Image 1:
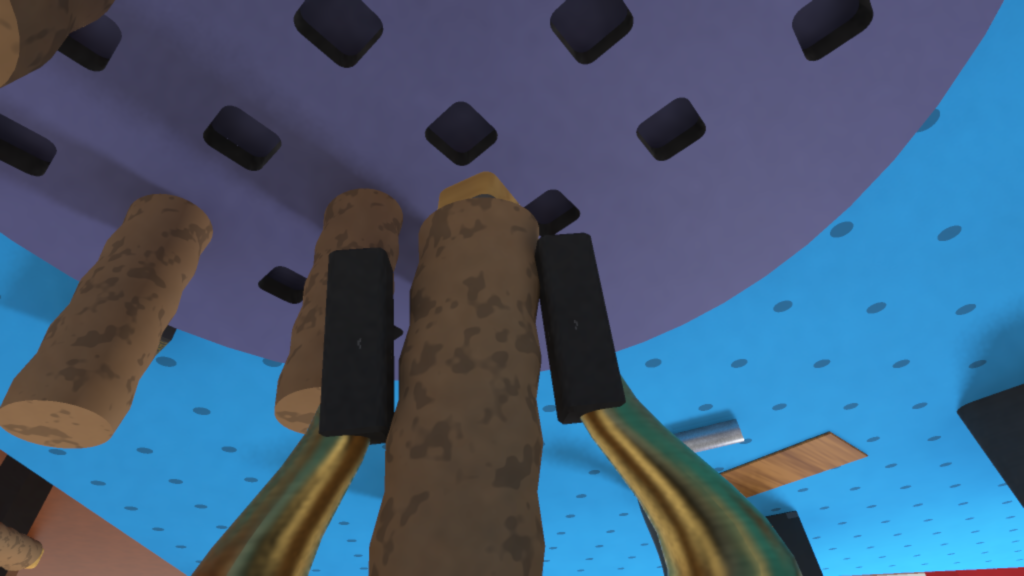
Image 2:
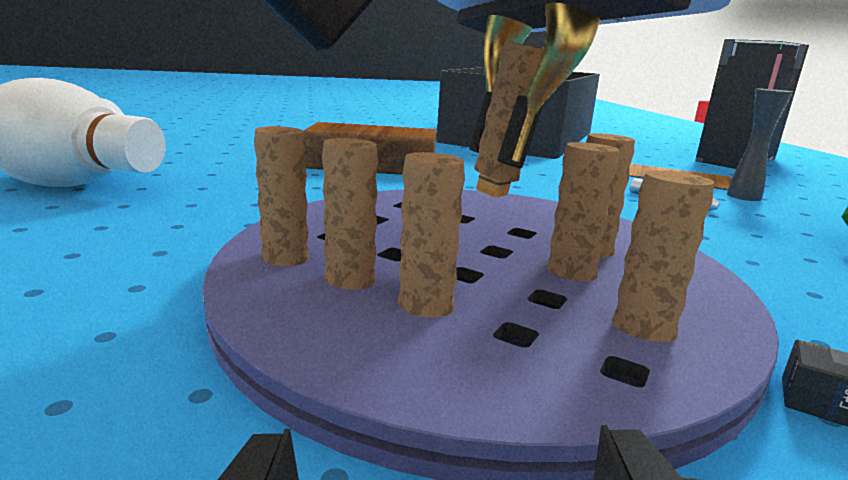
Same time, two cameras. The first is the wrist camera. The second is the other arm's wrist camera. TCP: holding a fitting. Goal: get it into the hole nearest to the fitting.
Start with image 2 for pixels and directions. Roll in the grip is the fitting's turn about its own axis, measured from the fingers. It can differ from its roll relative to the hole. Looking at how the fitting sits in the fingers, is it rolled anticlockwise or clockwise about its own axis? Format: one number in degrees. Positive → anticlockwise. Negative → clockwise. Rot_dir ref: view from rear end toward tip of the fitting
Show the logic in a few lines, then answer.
Across its tip, its midline runs from (481, 187) to (501, 196)
Square in the fingers, that would run from (487, 187) to (496, 196)
So it's rolled about 32° anticlockwise
=> +32

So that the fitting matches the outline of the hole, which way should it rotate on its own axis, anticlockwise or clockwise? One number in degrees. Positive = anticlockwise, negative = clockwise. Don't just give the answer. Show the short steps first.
Across its tip, its midline runs from (481, 187) to (501, 196)
Matched to the hole, that would run from (480, 188) to (503, 196)
So it's rolled about 10° clockwise
=> +10

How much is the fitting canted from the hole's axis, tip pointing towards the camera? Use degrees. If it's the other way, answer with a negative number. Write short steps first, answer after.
If it were straight, the fitting would be seen about 75° from end-on
It's seen about 74° from end-on
Its rear end leans 75 - 74 = 1° nearer to the camera, so its tip points further from the camera
=> -1

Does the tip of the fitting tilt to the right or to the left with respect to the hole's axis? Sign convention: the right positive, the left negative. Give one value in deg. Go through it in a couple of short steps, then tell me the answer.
Tip at (491, 192)
50 mm back along its center line: (526, 54)
If it were straight, that would be at (506, 51)
The difference has a component of 20.4 px to the right
At about 2.96 px/mm, that's 20.4 / 2.96 = 6.9 mm
Its rear end leans asin(6.9 / 50) = 8° that way, so its tip points to the left
=> -8

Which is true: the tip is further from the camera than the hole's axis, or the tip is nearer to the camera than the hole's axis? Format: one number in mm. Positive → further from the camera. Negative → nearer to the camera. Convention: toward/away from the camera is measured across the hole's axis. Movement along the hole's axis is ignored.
+1.5

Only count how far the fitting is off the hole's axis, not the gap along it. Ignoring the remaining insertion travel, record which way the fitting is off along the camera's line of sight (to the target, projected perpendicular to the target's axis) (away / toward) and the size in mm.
Away, 1.5 mm

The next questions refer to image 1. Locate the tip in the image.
(480, 200)

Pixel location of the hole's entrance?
(461, 135)

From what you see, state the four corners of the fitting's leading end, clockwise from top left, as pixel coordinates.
(437, 192), (490, 168), (522, 208), (472, 228)

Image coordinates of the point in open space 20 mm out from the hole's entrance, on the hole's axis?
(461, 203)

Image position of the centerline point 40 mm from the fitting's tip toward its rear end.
(462, 467)

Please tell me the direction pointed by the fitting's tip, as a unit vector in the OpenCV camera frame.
[0.02, -0.82, 0.57]

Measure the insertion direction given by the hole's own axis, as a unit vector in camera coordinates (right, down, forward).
[-0.06, -0.75, 0.66]

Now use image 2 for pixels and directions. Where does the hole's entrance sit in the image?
(496, 251)

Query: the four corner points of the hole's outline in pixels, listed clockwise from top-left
(477, 252), (489, 244), (515, 250), (504, 259)

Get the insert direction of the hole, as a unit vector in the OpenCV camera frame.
[-0.05, 0.93, 0.36]

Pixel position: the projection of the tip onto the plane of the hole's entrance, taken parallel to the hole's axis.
(485, 249)

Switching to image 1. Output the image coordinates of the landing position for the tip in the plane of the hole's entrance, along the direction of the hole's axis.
(478, 119)

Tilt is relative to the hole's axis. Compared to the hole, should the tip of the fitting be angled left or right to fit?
Left.

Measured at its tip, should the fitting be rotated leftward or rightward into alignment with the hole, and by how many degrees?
Leftward, 4°

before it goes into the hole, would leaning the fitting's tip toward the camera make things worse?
yes

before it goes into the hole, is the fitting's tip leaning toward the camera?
yes

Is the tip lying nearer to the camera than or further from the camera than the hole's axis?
Nearer
